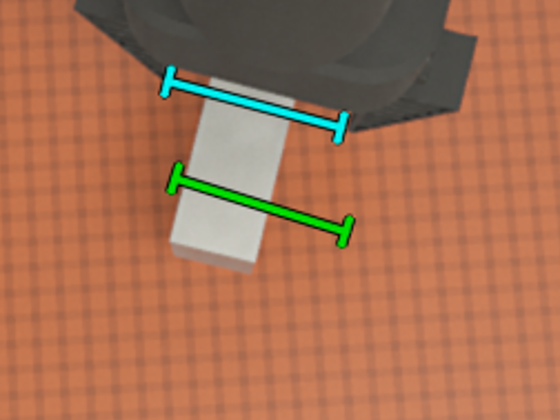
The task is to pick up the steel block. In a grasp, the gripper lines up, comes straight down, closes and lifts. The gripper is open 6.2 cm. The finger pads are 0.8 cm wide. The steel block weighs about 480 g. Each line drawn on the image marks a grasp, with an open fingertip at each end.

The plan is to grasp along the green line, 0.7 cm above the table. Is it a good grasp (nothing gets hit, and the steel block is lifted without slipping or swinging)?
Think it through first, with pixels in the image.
Open fingertips: (175, 178) and (345, 231)
Way in: clear.
The fingers overlap it by 3.1 cm from their tips.
Width at the pads: 2.7 cm
Once gripped, the pads press on it head-on.
Weight: about 480 g
Center of mass: (232, 176), 0.5 cm horizontally from the middle of where it's gripped
The pads can hold that.
Answer: Yes
